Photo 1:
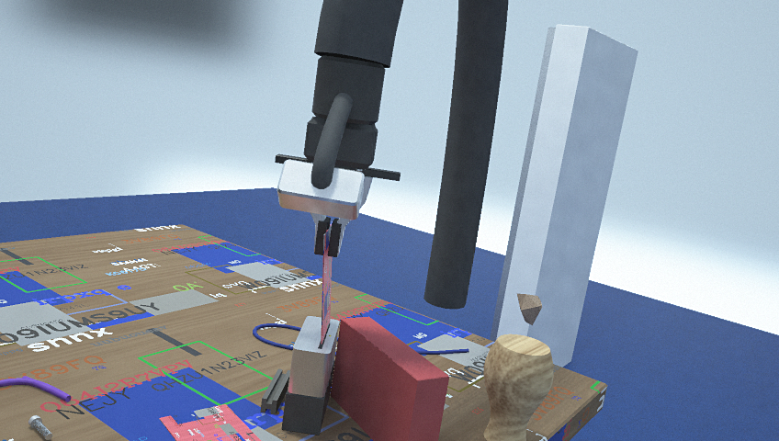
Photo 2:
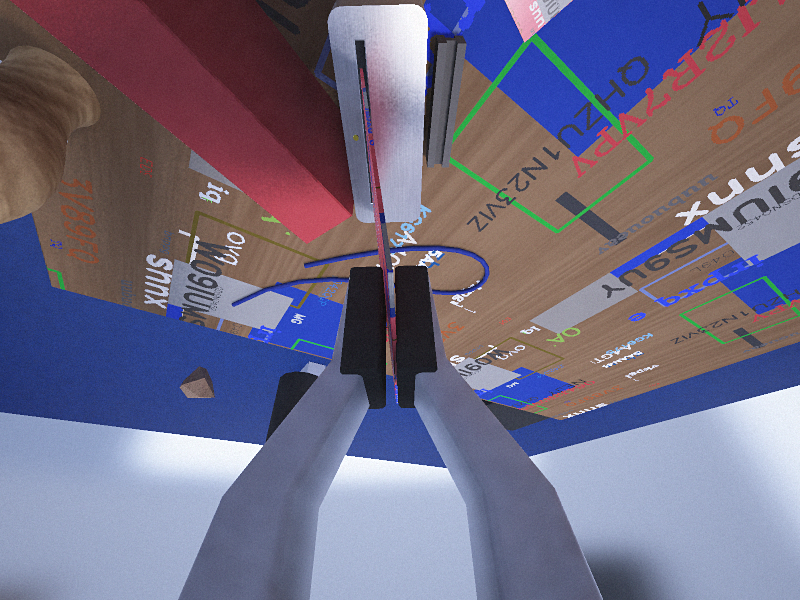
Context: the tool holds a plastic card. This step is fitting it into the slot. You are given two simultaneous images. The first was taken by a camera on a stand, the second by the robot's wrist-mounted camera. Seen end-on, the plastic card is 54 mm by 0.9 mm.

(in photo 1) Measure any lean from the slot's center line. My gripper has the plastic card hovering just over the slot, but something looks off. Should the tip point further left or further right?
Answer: Further left.
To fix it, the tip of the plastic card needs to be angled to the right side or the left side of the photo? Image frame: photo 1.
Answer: It needs to be angled to the left side.
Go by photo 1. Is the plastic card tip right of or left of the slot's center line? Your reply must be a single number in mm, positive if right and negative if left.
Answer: +0.6
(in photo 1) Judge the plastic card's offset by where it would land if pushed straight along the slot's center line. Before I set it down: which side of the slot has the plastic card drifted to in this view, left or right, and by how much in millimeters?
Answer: Right, 0.6 millimeters
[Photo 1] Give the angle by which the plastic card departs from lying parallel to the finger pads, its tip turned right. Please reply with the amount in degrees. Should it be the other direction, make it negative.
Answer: +5.9
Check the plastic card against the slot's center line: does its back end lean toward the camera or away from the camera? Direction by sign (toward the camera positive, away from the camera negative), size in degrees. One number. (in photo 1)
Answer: -1.1
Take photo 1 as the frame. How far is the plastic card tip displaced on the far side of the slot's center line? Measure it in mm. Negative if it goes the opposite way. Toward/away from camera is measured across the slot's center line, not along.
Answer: +5.6
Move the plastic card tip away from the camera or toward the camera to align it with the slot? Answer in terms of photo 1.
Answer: toward
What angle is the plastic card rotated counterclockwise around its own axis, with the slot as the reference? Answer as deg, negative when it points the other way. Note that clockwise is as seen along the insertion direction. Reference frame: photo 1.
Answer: 0.0
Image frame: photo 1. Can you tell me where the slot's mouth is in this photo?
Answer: (324, 335)
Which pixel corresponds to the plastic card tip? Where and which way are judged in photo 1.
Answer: (325, 332)
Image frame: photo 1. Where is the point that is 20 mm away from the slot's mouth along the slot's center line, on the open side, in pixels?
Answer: (327, 311)
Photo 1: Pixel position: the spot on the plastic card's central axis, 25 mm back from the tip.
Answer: (326, 302)
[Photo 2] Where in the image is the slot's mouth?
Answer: (368, 137)
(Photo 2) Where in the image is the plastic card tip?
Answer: (369, 153)
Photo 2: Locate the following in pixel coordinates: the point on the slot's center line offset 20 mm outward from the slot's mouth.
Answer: (365, 166)
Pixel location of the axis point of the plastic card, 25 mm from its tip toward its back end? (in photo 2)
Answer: (374, 192)
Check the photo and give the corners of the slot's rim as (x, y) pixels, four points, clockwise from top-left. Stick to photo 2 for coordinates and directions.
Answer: (354, 40), (364, 40), (377, 203), (371, 203)
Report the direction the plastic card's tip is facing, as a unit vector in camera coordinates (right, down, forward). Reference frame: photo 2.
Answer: [-0.12, -0.78, 0.61]
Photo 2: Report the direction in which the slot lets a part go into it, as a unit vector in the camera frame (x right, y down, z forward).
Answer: [-0.02, -0.78, 0.62]
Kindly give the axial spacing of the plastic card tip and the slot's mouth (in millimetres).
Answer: 0.5
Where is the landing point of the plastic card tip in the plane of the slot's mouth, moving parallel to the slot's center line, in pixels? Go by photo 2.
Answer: (369, 152)
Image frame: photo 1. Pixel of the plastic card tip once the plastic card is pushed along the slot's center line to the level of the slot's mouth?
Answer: (325, 332)
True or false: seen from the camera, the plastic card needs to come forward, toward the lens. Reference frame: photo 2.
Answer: True
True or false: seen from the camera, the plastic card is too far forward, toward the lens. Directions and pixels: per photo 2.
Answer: False
